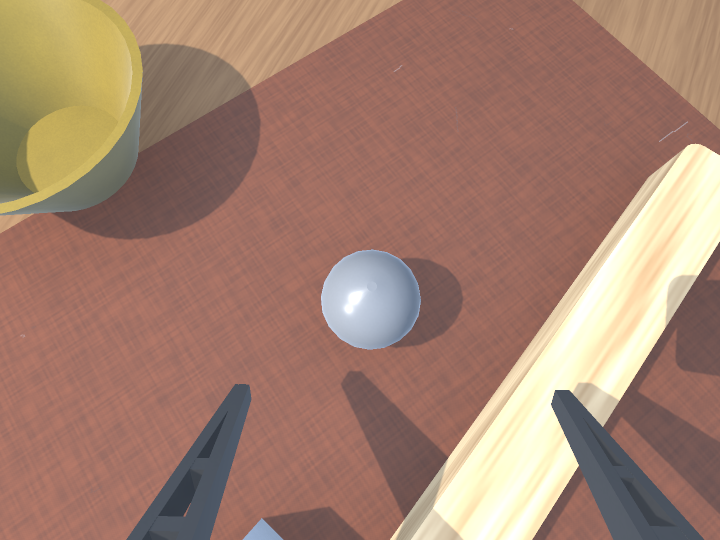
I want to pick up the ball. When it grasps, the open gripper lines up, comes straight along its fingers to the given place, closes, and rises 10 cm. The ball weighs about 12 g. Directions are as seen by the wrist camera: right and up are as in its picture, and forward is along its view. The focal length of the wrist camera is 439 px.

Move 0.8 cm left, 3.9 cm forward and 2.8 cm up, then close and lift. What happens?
It's held firmly, and lifts cleanly.

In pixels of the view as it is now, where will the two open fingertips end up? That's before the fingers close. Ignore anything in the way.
(254, 285) and (482, 288)

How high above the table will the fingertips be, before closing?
0.8 cm
